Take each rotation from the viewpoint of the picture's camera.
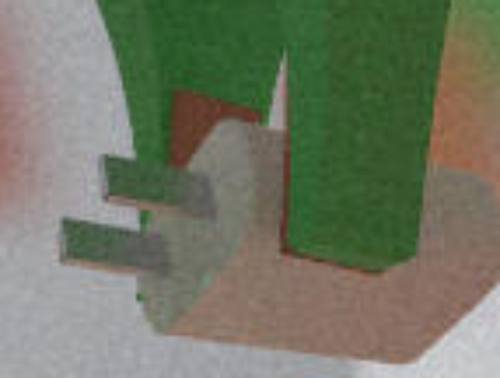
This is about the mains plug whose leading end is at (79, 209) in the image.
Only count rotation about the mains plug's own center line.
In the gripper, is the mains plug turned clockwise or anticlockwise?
Anticlockwise
